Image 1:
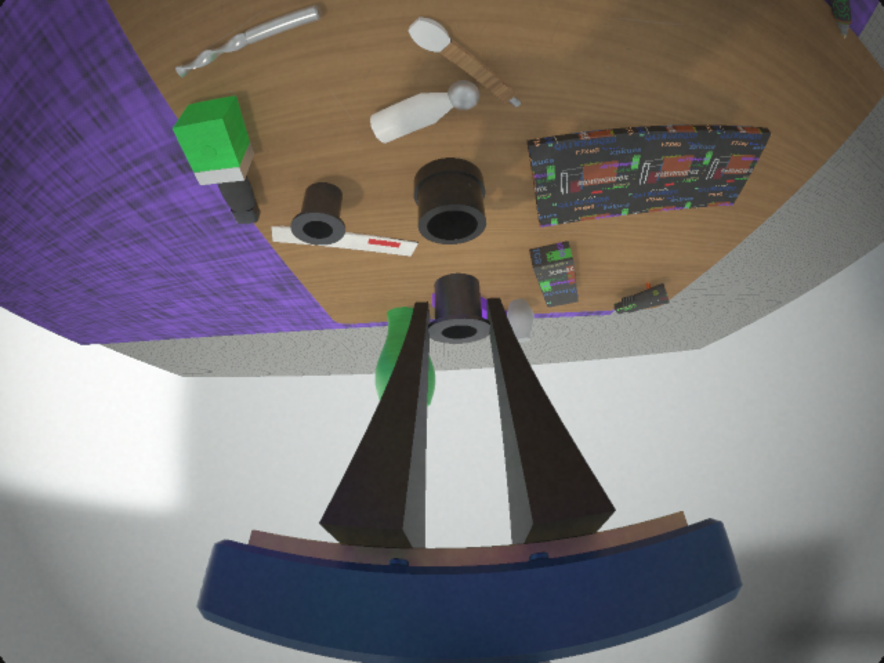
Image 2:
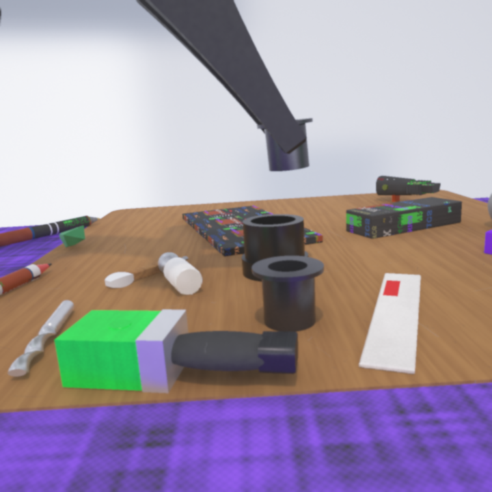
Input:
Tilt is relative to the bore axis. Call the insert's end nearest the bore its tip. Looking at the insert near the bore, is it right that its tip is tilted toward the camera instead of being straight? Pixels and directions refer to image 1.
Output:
No
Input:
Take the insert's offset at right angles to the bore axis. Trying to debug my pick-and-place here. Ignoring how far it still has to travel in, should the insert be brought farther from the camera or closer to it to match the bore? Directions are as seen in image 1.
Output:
Closer
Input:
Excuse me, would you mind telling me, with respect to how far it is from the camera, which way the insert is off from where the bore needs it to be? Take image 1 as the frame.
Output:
Too far from the camera
